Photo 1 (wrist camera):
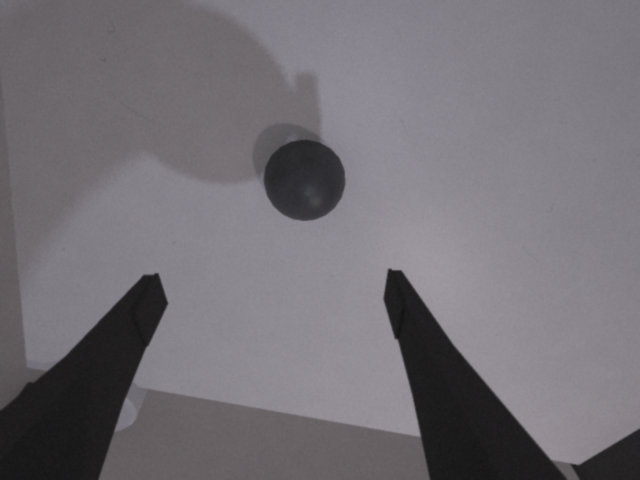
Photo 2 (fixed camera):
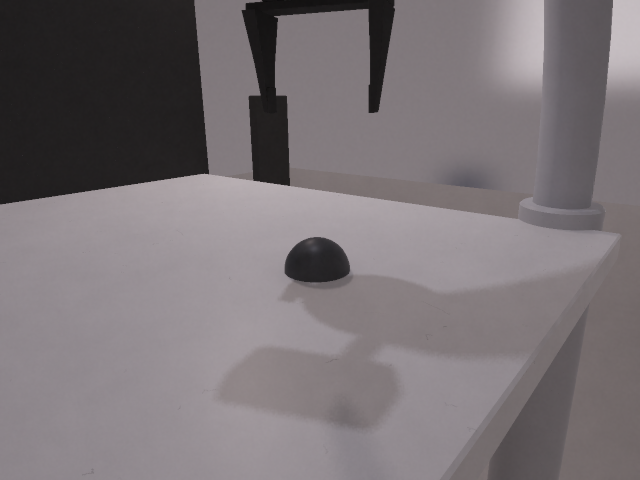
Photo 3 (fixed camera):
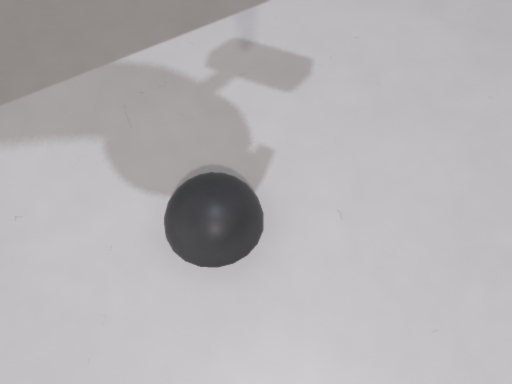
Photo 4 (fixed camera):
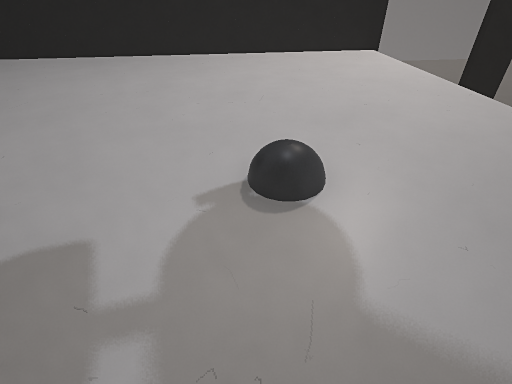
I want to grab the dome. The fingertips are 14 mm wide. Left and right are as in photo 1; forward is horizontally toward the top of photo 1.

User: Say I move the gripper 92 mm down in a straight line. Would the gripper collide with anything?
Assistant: No
